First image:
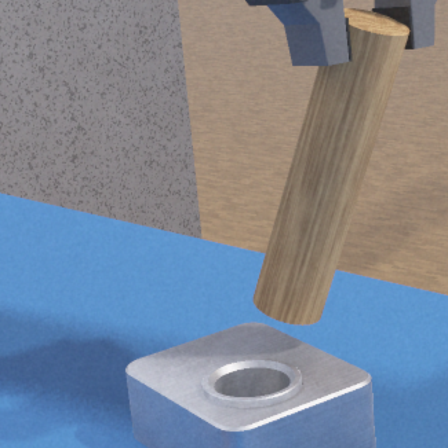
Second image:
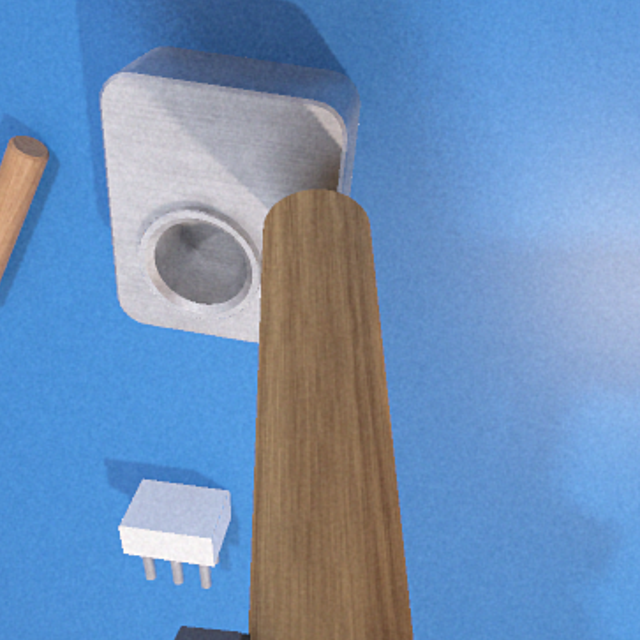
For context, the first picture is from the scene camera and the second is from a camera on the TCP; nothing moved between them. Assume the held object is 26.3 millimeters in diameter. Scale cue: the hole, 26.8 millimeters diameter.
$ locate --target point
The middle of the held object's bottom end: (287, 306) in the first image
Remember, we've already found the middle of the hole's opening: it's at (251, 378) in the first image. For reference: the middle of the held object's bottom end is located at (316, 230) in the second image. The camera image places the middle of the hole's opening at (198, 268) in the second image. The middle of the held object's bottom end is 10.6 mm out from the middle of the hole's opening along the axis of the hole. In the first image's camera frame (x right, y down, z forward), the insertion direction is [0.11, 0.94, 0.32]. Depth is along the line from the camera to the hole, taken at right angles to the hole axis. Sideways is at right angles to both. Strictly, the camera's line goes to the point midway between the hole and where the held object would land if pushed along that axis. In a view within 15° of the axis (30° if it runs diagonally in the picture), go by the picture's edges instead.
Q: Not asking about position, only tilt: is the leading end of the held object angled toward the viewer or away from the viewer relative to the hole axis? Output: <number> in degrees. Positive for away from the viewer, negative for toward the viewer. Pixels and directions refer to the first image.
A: 6

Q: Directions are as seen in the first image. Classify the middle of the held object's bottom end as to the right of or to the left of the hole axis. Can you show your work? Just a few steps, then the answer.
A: Leading end at (287, 306), hole at (251, 378)
Gap along the axis ≈ 10.6 mm
Pushed straight in, it lands at (289, 332)
Its miss has a component of 41.5 px to the right
Scale that way ≈ 2.77 px/mm
Offset = 41.5 / 2.77 = 15.0 mm
=> Right

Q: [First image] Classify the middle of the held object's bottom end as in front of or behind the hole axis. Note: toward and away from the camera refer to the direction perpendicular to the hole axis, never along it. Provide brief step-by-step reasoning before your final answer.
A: The first image: leading end at (287, 306), hole at (251, 378)
The second image: leading end at (316, 230), hole at (198, 268)
Let g be the gap along the axis, d the offset away from the first image's camera, and s the offset to the right in the first image
s ≈ 15.0 mm
In the first image it looks 25.3 mm out along the axis: 0.91 g + 0.42 d - 0.01 s = 25.3
In the second image it looks -22.9 mm out along the axis: 0.59 g - 0.81 d + 0.1 s = -22.9
Solving: g = 10.5 mm, d = 37.8 mm
=> Behind

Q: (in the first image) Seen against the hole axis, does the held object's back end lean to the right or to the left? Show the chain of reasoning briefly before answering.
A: Leading end at (287, 306)
50 mm back along its center line: (322, 187)
If it were straight, that would be at (276, 179)
The difference has a component of 45.0 px to the right
At about 2.81 px/mm, that's 45.0 / 2.81 = 16.0 mm
Its back end leans asin(16.0 / 50) = 19° that way, so its leading end points to the left
=> Right
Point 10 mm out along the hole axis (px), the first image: (249, 352)
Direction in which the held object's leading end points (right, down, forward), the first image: [-0.21, 0.88, 0.43]
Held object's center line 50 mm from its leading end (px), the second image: (322, 403)
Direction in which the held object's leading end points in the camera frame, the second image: [-0.05, -0.76, 0.64]
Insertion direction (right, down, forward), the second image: [0.13, -0.54, 0.83]
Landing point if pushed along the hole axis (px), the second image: (323, 212)

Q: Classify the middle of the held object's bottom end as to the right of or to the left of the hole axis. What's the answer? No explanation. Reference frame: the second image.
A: Right

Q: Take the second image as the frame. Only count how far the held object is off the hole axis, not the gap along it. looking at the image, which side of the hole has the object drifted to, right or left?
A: right

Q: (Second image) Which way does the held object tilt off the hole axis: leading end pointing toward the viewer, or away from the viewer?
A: Toward

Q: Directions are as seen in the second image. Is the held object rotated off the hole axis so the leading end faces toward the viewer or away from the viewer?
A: Toward
